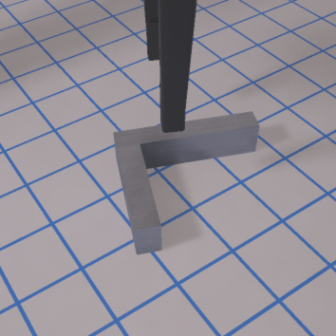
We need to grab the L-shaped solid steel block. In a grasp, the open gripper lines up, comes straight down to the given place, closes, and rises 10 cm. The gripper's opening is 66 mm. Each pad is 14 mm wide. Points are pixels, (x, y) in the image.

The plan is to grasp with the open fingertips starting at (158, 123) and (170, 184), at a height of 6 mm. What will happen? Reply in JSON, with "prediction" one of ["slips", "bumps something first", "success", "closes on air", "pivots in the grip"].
{"prediction": "success"}
